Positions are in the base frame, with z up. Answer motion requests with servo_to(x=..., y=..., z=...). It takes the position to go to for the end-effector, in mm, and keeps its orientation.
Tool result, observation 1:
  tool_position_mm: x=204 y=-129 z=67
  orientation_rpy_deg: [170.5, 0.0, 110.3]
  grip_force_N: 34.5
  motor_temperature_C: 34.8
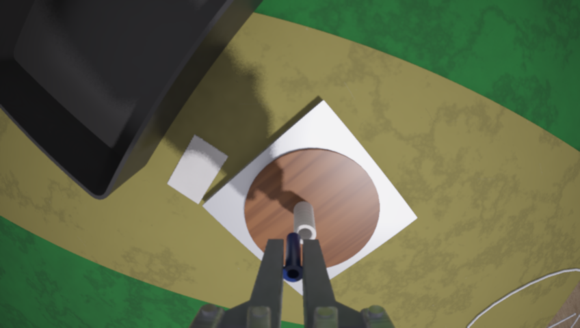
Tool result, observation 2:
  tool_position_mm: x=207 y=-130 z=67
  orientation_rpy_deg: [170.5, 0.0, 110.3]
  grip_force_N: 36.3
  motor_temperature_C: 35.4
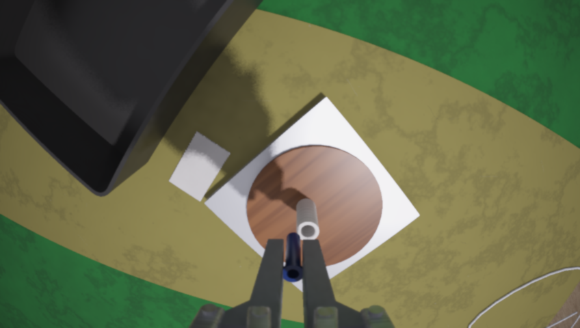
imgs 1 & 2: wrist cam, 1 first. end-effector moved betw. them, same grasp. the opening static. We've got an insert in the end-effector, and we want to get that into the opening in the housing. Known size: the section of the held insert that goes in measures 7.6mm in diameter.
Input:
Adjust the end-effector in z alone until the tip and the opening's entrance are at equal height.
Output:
servo_to(x=207, y=-130, z=60)
